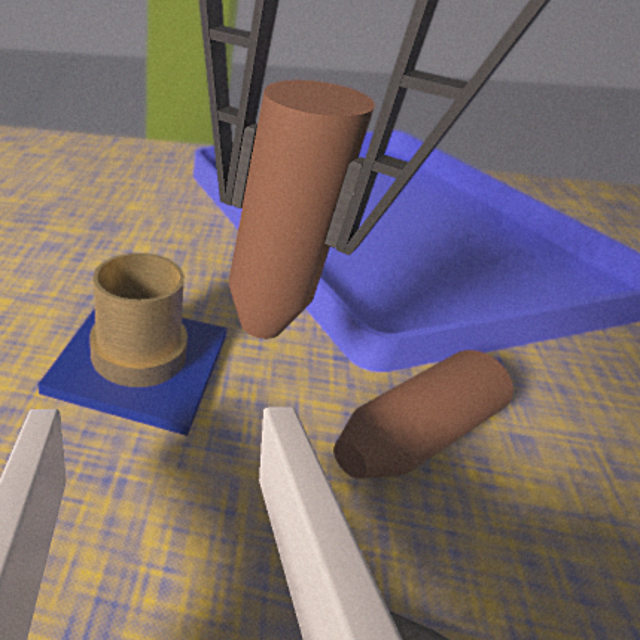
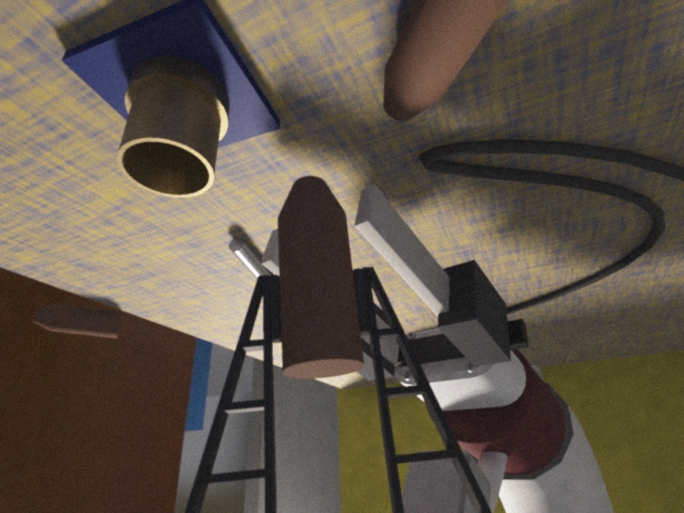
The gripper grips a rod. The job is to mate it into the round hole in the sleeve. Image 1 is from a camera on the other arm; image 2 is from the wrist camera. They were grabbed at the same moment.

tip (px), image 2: [309, 186]
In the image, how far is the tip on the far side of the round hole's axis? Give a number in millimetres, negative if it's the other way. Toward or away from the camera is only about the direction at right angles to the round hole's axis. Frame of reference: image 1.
-24
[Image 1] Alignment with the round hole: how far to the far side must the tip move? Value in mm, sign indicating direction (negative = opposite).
24
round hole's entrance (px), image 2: [167, 170]
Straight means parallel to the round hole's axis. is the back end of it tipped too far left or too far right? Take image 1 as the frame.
right
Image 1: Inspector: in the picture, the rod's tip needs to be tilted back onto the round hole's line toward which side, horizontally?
Right
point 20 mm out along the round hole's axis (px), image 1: [138, 210]
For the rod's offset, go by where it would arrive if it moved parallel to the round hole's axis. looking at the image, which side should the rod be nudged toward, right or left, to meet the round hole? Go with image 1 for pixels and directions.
left
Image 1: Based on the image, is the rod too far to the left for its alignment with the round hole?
No
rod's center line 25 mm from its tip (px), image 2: [315, 264]
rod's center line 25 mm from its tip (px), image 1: [284, 232]
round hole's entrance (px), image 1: [138, 275]
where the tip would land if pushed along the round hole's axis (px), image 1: [259, 339]
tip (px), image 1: [261, 325]
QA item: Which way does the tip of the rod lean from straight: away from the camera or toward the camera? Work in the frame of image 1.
The tip leans 2° away from the camera.
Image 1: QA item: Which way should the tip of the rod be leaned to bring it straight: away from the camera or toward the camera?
The tip should be leaned 2° toward the camera.
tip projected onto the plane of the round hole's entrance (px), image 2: [309, 174]
